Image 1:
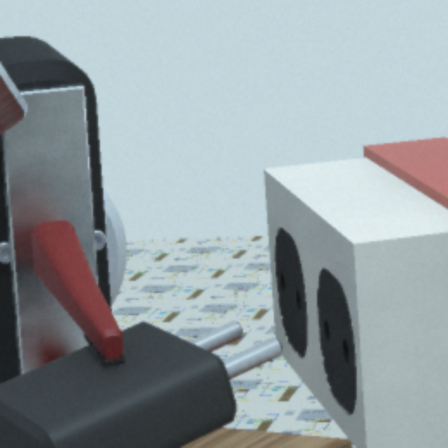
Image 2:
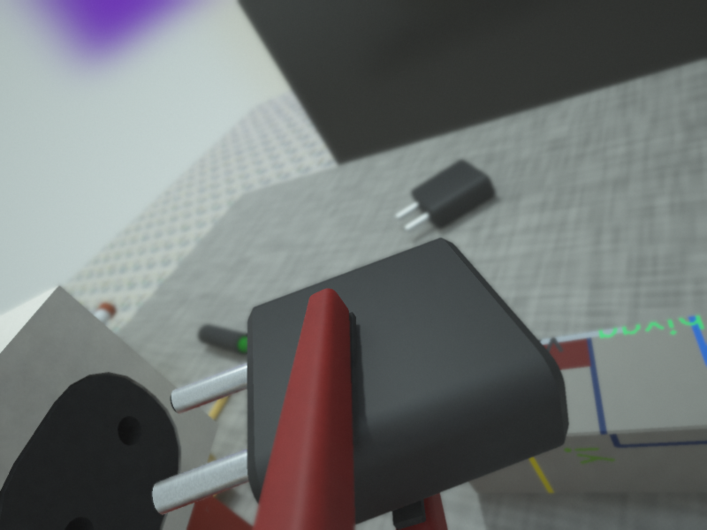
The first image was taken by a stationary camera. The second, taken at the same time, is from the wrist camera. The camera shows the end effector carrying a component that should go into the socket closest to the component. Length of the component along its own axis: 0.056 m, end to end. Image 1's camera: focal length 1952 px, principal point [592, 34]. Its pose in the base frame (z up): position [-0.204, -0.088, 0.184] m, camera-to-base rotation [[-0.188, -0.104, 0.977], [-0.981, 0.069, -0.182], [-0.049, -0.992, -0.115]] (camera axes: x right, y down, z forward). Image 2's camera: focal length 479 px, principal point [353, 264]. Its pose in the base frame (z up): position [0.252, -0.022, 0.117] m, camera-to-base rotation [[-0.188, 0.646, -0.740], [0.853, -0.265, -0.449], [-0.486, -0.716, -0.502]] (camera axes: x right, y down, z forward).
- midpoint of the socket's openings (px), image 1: [336, 340]
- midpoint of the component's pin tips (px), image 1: [258, 336]
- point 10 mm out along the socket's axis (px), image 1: [291, 346]
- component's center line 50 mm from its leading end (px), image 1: [46, 435]
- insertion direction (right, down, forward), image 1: [0.94, -0.09, 0.34]
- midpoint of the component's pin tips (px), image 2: [167, 445]
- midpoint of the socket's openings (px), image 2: [106, 478]
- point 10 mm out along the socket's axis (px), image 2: [149, 465]
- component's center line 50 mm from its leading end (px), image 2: [462, 334]
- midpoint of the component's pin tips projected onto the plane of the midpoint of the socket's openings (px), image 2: [91, 470]
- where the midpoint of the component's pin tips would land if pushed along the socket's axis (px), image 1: [335, 326]
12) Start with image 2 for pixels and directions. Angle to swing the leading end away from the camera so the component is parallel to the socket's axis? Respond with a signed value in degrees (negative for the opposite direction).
20
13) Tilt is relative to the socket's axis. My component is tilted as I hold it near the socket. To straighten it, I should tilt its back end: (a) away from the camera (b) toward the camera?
b
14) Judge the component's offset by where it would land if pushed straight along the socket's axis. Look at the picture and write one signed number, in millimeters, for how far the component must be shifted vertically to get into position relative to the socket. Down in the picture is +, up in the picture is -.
+2 mm
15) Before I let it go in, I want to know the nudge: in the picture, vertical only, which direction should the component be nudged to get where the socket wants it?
Down
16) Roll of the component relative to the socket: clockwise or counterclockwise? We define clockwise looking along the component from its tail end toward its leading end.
clockwise
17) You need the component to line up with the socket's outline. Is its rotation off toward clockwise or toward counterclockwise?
It's off toward clockwise.
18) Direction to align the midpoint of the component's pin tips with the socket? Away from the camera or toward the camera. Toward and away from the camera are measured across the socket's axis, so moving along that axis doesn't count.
away
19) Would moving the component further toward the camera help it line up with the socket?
No
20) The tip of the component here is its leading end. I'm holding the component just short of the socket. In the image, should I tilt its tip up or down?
Up
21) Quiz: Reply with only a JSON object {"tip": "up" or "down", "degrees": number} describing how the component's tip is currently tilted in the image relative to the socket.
{"tip": "down", "degrees": 3}
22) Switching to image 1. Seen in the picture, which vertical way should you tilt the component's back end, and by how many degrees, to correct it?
Up, 16°
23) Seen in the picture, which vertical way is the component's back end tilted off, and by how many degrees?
Down, 16°
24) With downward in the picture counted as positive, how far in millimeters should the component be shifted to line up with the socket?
+3 mm
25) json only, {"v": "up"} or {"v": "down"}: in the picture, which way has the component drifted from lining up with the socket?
{"v": "up"}
